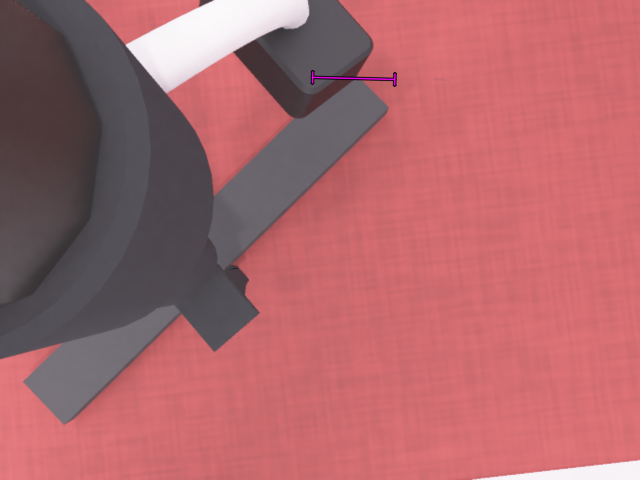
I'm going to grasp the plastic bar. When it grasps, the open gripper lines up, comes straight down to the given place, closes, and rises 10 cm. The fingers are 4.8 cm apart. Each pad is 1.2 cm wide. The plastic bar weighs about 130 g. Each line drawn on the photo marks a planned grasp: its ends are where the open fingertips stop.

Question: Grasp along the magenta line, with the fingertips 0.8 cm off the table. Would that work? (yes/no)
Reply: no
